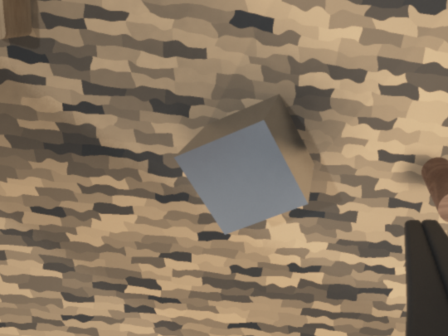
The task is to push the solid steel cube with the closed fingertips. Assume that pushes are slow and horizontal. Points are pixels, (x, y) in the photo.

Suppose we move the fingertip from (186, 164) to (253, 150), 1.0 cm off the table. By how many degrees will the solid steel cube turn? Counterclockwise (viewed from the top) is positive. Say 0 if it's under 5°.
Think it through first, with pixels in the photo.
In the photo, it goes mostly right.
The center of mass is at (253, 161). Projected to the push's height, it's at (259, 149).
The push's line passes through the center of mass.
Pushing right, through the center of mass, slides it with almost no turn.
Answer: 0
